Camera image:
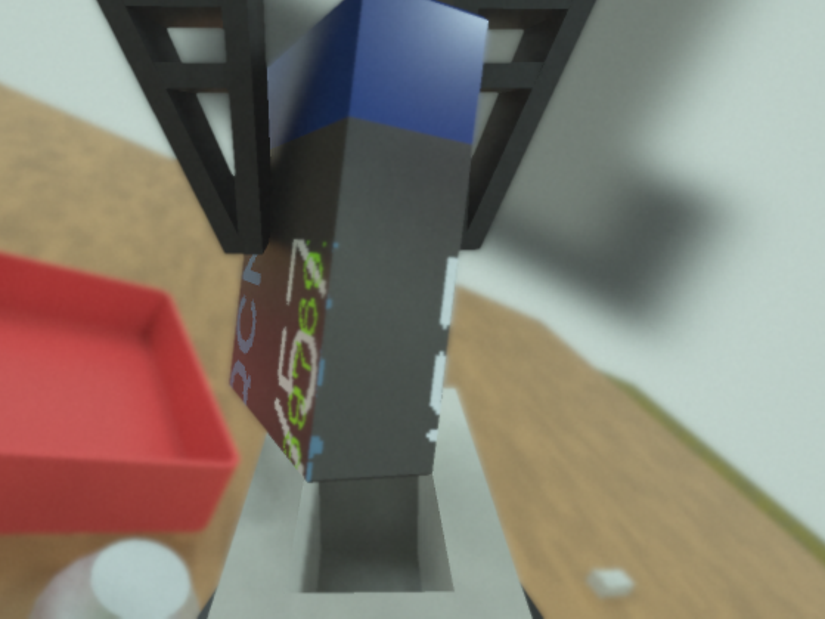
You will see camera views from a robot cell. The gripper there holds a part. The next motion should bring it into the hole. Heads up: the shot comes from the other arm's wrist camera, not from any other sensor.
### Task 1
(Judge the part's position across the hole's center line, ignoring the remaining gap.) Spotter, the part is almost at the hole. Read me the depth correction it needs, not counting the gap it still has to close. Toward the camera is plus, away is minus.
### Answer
-1.3 mm
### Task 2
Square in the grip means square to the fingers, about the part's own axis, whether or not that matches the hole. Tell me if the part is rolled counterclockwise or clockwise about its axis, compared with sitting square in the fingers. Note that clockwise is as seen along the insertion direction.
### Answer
Counterclockwise
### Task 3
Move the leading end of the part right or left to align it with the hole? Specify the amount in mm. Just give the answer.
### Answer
Right, 6.4 mm
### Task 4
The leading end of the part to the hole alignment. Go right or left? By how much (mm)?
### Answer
Right, 6.4 mm
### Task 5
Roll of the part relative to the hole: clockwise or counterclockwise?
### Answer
Counterclockwise
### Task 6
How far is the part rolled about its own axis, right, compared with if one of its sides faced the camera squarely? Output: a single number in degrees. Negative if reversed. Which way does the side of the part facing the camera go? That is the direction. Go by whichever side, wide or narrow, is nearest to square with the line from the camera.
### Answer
21
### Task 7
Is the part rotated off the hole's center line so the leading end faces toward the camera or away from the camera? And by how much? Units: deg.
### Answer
Toward, 12°
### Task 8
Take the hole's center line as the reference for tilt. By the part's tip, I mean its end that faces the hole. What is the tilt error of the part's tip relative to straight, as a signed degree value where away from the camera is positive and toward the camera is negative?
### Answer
-12°
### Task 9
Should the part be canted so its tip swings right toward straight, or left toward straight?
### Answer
Right
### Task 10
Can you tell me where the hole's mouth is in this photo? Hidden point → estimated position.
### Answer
(368, 477)
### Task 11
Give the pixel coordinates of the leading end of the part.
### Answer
(311, 423)
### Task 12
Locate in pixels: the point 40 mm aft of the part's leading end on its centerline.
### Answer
(354, 64)
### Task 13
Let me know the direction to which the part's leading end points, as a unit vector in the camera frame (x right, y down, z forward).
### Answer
[-0.12, 0.99, 0.03]
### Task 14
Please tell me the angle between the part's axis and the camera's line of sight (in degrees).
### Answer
73°
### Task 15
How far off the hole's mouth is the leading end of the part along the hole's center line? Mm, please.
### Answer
7.9 mm
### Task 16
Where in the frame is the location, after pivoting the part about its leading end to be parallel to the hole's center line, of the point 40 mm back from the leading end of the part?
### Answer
(299, 42)
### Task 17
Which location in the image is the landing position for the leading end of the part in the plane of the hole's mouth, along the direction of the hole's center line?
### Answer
(313, 486)
